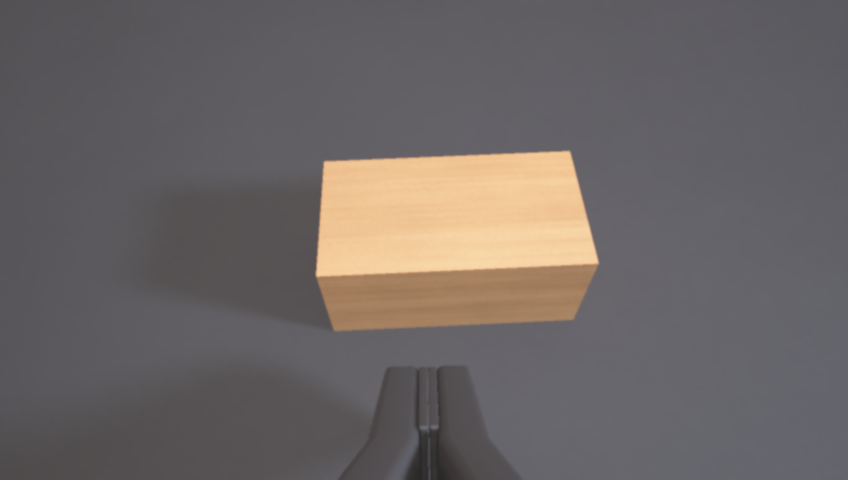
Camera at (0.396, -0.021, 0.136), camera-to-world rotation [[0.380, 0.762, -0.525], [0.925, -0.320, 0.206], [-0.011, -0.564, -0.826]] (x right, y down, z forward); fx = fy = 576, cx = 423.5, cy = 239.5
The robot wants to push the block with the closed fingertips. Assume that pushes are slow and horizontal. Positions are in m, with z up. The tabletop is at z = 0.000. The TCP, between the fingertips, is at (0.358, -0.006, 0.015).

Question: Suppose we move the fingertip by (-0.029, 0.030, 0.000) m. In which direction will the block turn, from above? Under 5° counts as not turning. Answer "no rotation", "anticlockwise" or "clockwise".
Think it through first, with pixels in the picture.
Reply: The push goes from (428, 404) to (496, 252).
In the picture, it goes mostly up.
The center of mass is at (450, 242).
The push's line passes right of the center of mass.
Pushing up, right of the center of mass, turns it counterclockwise.
Answer: anticlockwise
